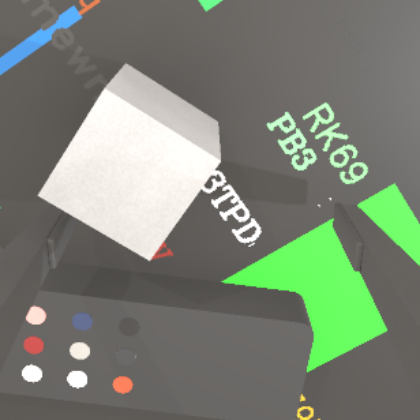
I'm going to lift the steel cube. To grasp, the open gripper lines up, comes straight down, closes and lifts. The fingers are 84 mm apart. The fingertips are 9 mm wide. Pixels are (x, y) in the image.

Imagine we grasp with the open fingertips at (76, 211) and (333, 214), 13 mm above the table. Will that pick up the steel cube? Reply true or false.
false
